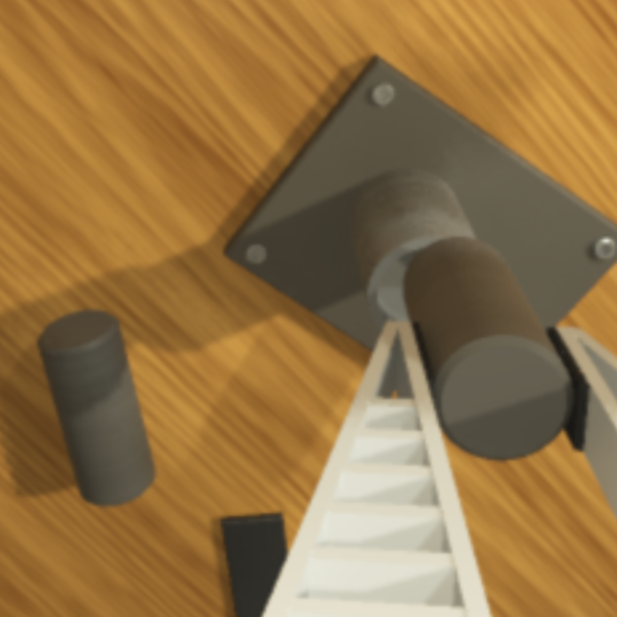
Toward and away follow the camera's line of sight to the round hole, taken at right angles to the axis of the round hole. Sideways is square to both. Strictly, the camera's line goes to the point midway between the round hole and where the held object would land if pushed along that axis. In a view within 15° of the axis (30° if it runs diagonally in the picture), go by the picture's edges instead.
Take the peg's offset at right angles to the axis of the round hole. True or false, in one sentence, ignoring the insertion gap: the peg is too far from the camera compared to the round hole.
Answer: False, it is not too far from the camera.
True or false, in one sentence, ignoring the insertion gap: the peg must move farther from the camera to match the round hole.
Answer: True, it must move farther from the camera.
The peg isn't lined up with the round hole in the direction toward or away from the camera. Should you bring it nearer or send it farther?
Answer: Farther
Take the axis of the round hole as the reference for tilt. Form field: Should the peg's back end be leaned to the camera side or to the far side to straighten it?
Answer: The back end should be leaned 6° to the far side.
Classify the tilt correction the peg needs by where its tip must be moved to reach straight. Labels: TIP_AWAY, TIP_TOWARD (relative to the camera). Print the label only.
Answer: TIP_TOWARD
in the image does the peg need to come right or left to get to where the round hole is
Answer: left
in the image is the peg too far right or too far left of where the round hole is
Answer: too far right
